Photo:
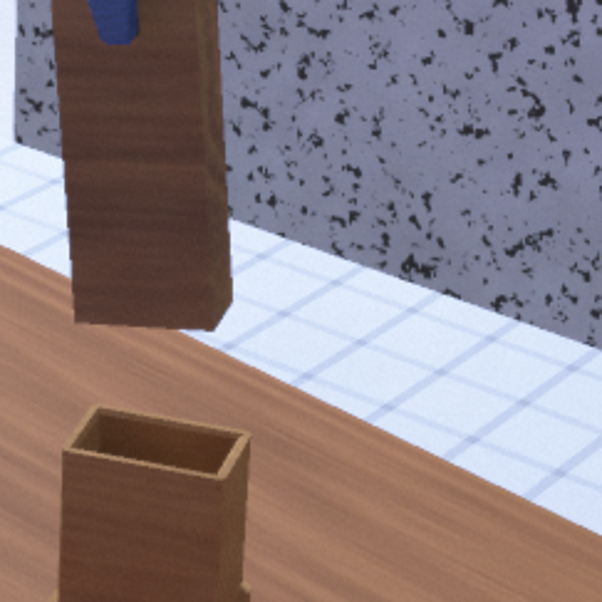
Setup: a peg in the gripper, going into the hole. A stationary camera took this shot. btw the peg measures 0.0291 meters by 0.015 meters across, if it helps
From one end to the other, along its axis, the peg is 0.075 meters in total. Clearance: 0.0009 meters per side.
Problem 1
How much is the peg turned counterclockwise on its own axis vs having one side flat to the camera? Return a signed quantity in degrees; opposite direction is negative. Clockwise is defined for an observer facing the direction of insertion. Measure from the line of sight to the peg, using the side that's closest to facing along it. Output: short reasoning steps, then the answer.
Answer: Across its lower end, its midline runs from [86, 307] to [223, 316]
Square to the camera, that would run from [82, 317] to [226, 307]
So it's rolled about 18° clockwise
=> -18

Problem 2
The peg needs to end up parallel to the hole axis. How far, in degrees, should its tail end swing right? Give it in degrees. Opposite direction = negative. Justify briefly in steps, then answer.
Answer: Lower end at [154, 312]
50 mm back along its center line: [139, 78]
If it were straight, that would be at [164, 83]
The difference has a component of 25.6 px left
At about 5.11 px/mm, that's 25.6 / 5.11 = 5.0 mm
Its tail end leans asin(5.0 / 50) = 6° that way, so its lower end points right
=> +6

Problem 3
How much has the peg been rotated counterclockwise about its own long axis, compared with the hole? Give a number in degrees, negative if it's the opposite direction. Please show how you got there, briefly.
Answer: Across its lower end, its midline runs from [86, 307] to [223, 316]
Matched to the hole, that would run from [86, 307] to [223, 317]
So it's rolled about 1° counterclockwise
=> +1

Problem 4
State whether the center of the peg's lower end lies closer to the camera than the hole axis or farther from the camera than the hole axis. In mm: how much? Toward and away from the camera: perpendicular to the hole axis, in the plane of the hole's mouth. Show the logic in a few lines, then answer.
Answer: Lower end at [154, 312], hole at [157, 440]
Gap along the axis ≈ 39.2 mm
Pushed straight in, it lands at [146, 481]
Its miss has a component of 41.1 px closer to the camera
Scale that way ≈ 2.39 px/mm
Offset = 41.1 / 2.39 = 17.2 mm
=> Closer, 17.2 mm

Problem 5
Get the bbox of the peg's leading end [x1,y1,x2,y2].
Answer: [74, 293, 233, 331]

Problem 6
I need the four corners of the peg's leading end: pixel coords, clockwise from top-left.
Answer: [97, 293], [233, 301], [214, 331], [74, 323]

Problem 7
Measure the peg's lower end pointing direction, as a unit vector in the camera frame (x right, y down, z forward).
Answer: [0.05, 0.94, 0.33]

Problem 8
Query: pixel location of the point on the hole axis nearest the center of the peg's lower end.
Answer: [165, 274]

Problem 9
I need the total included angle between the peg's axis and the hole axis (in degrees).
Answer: 6°
